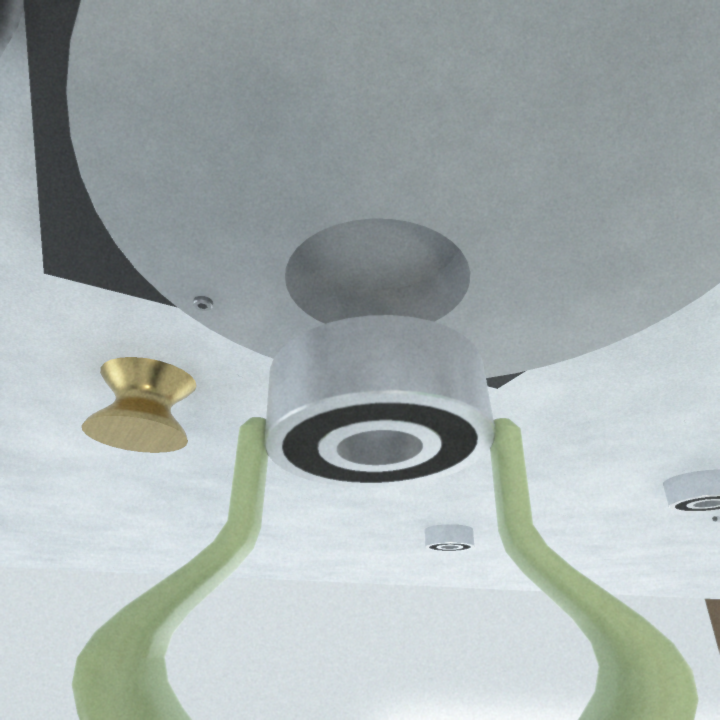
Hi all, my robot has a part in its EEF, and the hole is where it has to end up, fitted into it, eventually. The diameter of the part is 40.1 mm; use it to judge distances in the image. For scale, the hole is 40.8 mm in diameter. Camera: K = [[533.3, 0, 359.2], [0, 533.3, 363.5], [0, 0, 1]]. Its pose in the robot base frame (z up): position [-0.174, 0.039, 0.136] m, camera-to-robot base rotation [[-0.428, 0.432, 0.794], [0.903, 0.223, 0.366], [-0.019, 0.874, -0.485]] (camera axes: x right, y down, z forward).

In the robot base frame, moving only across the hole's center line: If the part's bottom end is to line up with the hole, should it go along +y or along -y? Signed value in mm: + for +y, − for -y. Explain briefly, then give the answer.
Move right ≈ 0.1 mm, along [-0.45, 0.89, 0.00]
Move to the far side ≈ 5.0 mm, along [0.89, 0.45, 0.00]
y: 0.1 × 0.89 + 5.0 × 0.45 = 2.3 mm
Answer: 2.3

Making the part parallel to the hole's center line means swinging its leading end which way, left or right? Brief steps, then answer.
Leading end at (376,380)
10 mm back along its center line: (378,427)
If it were straight, that would be at (375,429)
The difference has a component of 2.8 px right
At about 5.55 px/mm, that's 2.8 / 5.55 = 0.5 mm
Its back end leans asin(0.5 / 10) = 3° that way, so its leading end points left
Answer: right

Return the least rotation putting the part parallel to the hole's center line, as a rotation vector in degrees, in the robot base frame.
[1, 4, 0]

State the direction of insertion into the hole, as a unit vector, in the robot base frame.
[0.00, 0.00, -1.00]

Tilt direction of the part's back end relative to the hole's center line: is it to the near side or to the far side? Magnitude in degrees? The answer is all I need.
4° to the near side

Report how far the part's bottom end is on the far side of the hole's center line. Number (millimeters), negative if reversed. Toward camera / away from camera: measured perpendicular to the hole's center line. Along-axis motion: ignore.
-5.0

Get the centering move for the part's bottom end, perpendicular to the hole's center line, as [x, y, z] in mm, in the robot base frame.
[4.4, 2.4, 0.0]

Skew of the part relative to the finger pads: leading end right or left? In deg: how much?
3° left

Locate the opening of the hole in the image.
(377,284)

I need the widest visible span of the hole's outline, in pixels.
185

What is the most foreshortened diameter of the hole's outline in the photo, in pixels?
115

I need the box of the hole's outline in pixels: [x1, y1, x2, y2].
[285, 218, 470, 333]

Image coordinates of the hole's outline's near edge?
(377,218)

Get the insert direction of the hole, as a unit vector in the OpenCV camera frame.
[0.02, -0.87, 0.49]

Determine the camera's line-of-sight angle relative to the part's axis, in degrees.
59

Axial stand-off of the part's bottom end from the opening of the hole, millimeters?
26.4 mm

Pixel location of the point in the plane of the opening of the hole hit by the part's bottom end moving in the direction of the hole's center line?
(376,270)
